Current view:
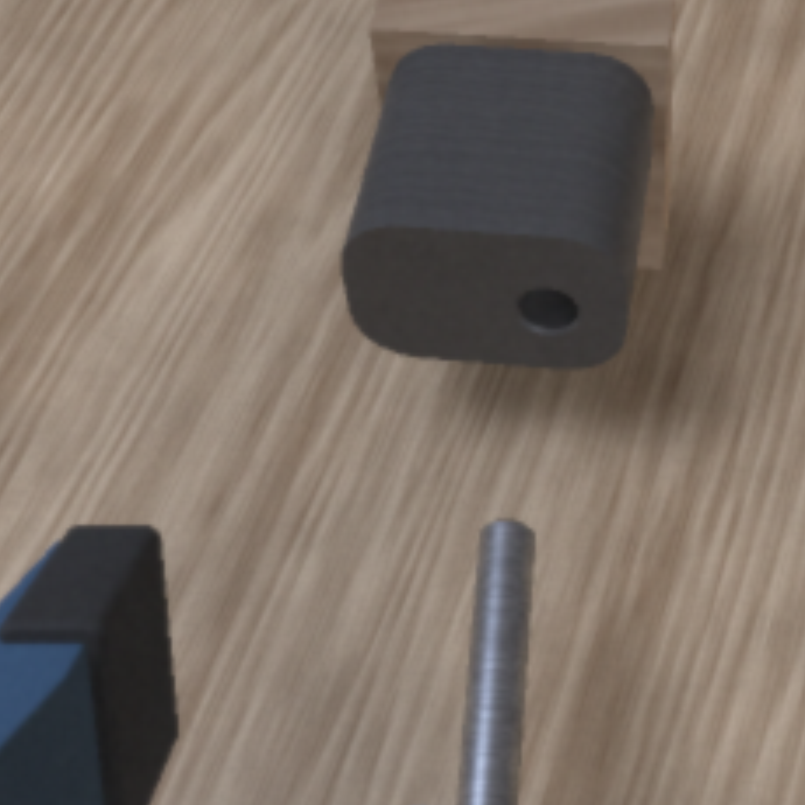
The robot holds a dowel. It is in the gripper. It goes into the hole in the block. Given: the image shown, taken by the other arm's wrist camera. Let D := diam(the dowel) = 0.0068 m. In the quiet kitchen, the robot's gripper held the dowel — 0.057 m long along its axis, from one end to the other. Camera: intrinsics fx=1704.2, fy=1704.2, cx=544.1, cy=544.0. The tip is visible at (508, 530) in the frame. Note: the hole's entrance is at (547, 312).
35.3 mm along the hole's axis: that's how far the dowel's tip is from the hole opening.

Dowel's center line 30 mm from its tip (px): (490, 762)
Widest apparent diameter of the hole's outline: 60 px
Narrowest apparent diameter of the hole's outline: 40 px
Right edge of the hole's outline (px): (577, 317)
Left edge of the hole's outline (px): (518, 306)
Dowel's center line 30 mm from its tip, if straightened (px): (468, 752)
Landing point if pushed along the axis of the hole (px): (547, 311)
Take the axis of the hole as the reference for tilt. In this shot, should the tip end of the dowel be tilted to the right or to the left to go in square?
It should be tilted to the right.
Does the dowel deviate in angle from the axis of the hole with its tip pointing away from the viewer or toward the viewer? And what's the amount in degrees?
Toward, 4 degrees
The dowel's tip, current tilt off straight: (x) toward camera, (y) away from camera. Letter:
x
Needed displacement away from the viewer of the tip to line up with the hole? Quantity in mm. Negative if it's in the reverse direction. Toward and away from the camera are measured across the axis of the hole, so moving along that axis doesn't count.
+0.2
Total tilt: 6 degrees
